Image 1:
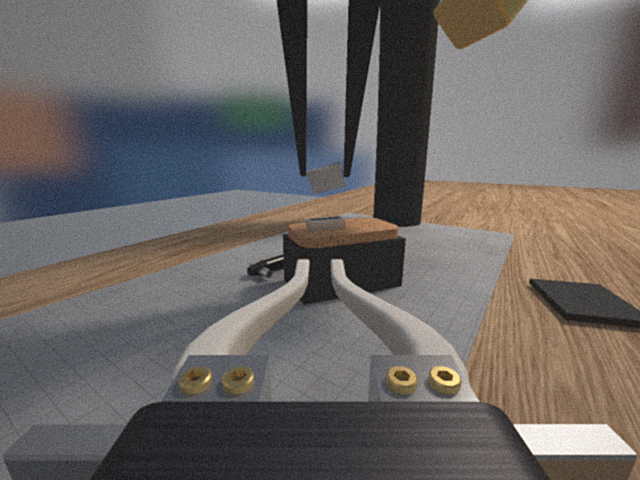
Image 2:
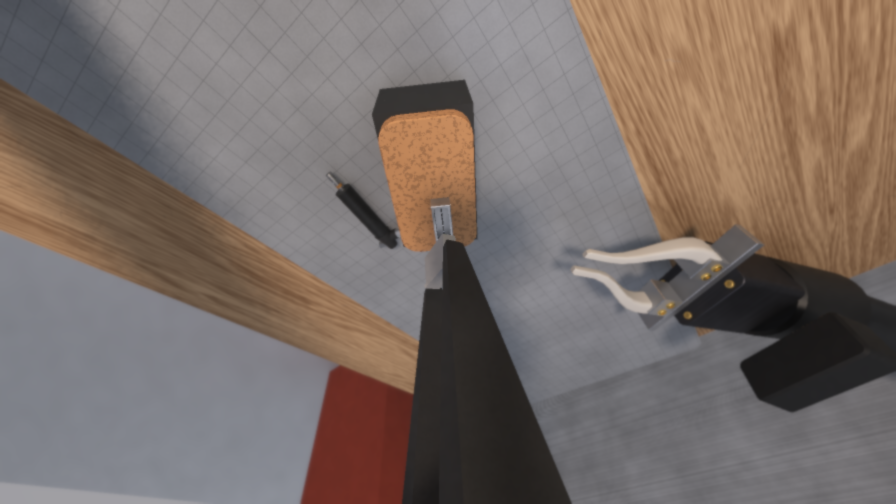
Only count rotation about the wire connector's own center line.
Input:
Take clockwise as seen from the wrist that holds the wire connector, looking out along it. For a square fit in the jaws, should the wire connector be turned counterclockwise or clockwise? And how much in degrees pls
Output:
counterclockwise, 2°
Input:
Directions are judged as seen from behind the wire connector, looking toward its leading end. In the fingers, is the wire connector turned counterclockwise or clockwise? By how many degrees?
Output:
clockwise, 2°
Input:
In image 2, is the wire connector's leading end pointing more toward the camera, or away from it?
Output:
away
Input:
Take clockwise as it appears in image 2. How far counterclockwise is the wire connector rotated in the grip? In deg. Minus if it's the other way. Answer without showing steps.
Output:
-2
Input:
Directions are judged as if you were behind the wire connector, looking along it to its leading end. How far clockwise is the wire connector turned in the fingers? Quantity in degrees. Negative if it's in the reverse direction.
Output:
2
